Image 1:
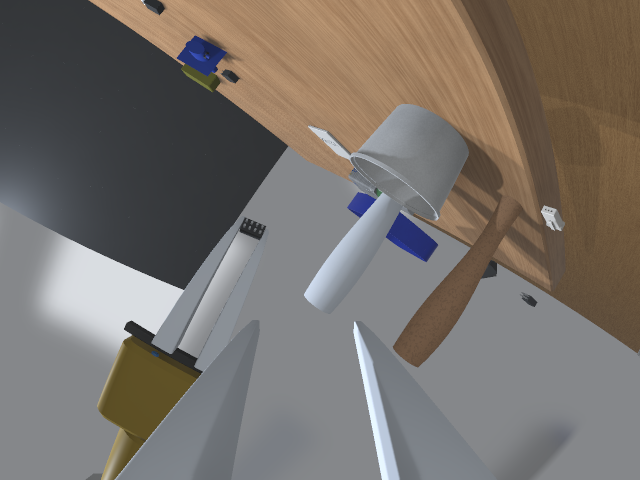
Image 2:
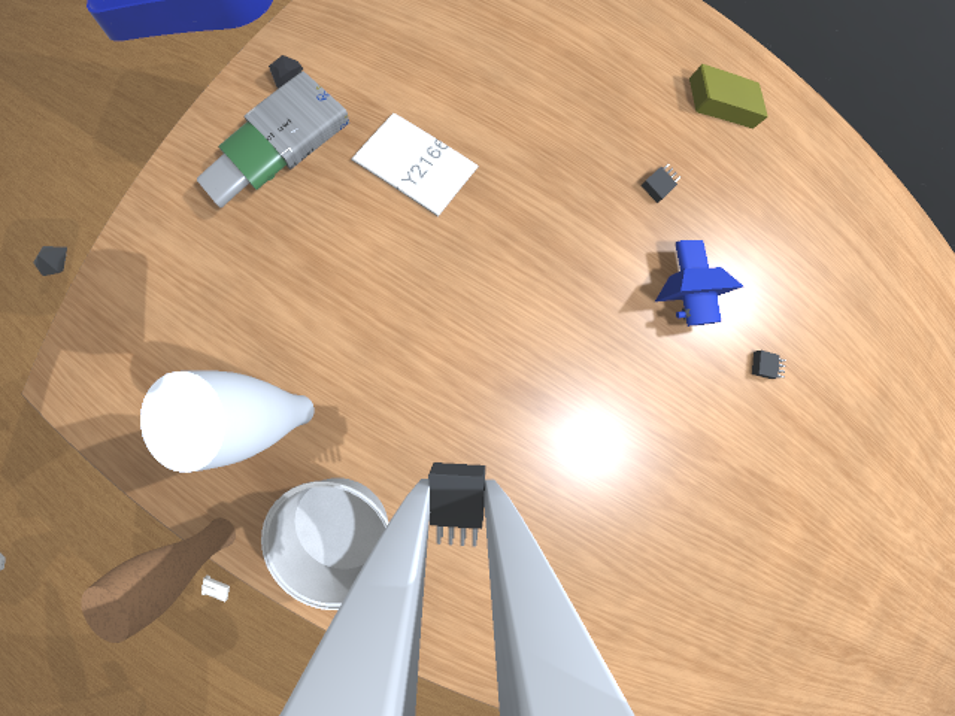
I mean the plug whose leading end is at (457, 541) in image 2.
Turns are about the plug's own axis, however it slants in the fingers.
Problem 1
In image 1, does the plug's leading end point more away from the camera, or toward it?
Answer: Toward
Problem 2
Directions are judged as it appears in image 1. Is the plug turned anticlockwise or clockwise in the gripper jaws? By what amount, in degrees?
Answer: Anticlockwise, 7°
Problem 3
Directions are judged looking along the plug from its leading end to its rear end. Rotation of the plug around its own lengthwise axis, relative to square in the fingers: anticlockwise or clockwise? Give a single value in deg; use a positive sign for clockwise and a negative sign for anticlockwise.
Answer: -7
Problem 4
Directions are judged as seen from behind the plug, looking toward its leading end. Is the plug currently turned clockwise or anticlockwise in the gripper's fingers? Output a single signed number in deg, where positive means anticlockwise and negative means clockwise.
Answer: -7
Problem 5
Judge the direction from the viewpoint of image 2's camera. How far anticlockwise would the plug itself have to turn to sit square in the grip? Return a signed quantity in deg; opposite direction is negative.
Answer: +7
